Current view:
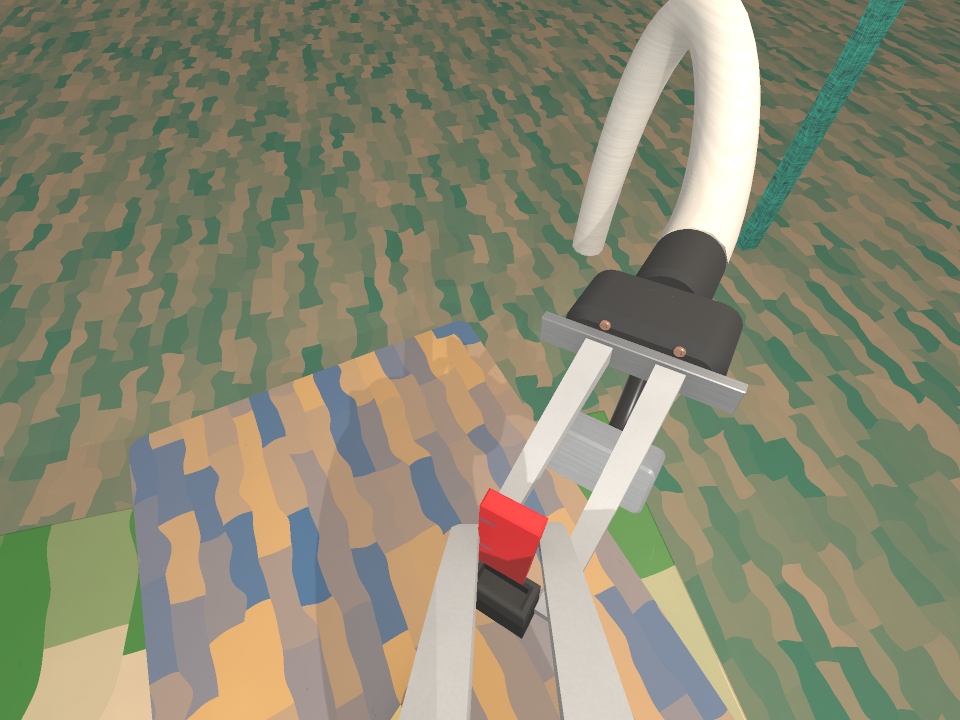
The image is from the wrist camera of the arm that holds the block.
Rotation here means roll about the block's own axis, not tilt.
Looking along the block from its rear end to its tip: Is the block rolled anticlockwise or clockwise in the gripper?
Clockwise

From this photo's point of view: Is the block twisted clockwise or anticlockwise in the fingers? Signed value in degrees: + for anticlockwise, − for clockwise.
-28

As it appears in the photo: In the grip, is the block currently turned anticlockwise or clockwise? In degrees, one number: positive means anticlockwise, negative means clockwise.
-28

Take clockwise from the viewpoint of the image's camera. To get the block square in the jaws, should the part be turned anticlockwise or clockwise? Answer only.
Anticlockwise
